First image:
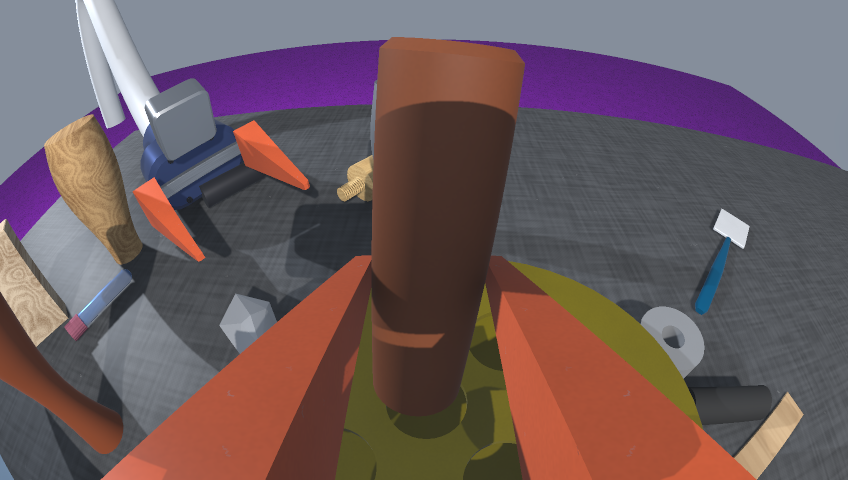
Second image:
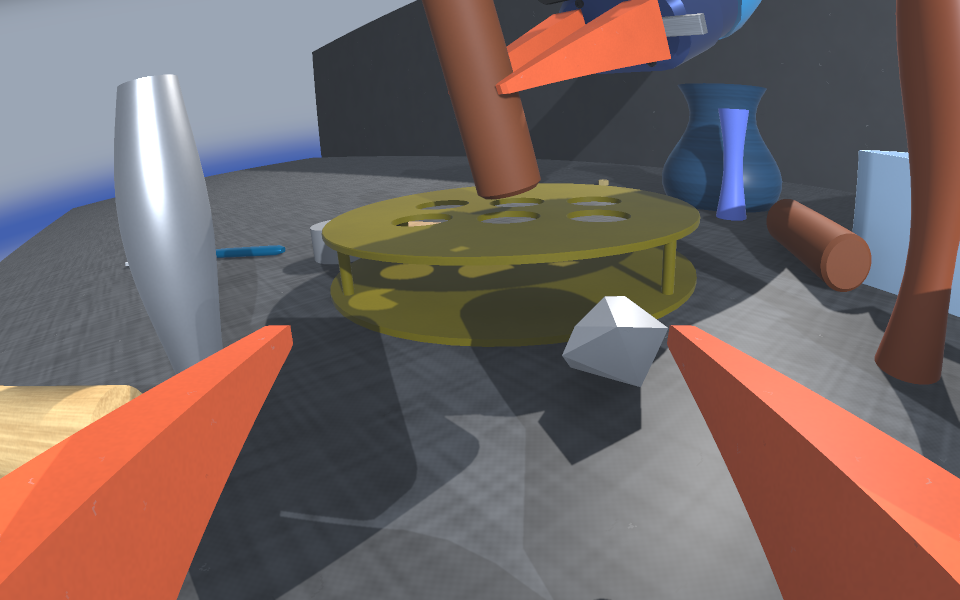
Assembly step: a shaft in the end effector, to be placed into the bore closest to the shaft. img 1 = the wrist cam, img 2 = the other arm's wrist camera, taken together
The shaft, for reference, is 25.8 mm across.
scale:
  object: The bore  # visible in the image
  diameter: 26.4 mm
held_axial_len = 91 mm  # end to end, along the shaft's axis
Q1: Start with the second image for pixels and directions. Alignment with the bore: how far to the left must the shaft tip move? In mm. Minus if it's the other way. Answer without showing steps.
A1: 1.3
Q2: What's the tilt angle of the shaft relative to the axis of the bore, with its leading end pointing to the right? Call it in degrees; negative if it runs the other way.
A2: 11
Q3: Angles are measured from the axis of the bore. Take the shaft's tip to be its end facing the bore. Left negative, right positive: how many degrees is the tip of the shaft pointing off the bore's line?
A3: 11°
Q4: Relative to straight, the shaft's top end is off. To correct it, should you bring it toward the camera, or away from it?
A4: away
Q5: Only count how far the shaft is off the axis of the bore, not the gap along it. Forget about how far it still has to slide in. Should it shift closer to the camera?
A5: No
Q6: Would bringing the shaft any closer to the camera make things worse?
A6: Yes
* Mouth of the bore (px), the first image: [426, 401]
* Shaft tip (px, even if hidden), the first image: [416, 384]
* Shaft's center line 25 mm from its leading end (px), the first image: [422, 325]
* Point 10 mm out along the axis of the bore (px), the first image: [426, 388]
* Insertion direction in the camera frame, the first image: [0.00, 0.76, 0.65]
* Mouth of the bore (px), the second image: [508, 216]
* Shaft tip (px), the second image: [510, 190]
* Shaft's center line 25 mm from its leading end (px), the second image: [494, 130]
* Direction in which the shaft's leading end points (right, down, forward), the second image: [0.26, 0.89, 0.38]
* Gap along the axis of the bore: 11.0 mm
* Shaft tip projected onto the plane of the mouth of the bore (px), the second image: [511, 218]
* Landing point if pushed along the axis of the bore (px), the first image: [417, 398]
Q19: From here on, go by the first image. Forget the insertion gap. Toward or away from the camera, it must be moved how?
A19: Toward the camera
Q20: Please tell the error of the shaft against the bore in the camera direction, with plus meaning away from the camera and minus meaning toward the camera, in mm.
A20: +1.1 mm
